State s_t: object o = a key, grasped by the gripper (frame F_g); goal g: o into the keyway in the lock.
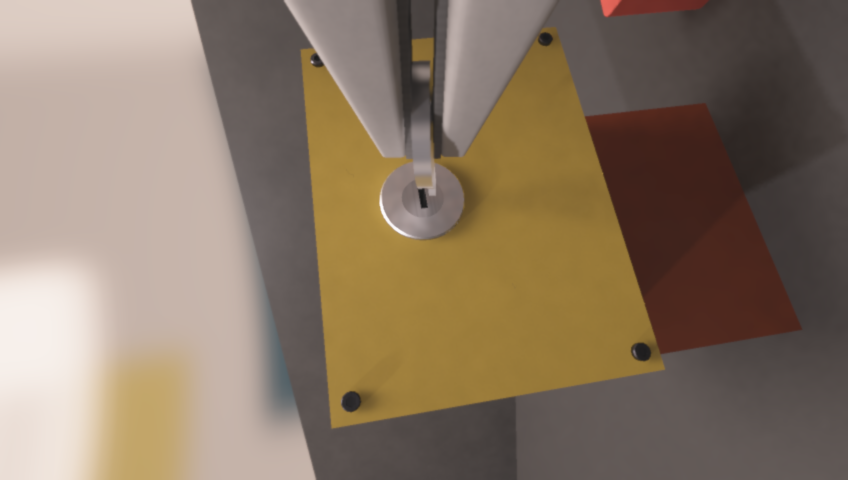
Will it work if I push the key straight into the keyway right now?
Not yet. Swing the key's back end 5 deg right and 10 deg to the far side, pivoting on its leading end. Twist it 9 deg counterclockwise, as seen from its back end. Move the key 2.6 mm left and 0.5 mm to the near side. Then slide it straight in.
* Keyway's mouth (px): (422, 197)
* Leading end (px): (432, 191)
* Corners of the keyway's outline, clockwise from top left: (417, 188), (424, 187), (428, 207), (420, 208)
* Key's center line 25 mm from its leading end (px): (428, 161)
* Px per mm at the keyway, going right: 3.4
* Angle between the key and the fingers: 23 deg
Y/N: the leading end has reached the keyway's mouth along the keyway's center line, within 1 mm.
No
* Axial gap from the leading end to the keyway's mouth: 4.5 mm
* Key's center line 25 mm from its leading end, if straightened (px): (440, 144)
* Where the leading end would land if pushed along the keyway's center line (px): (431, 197)
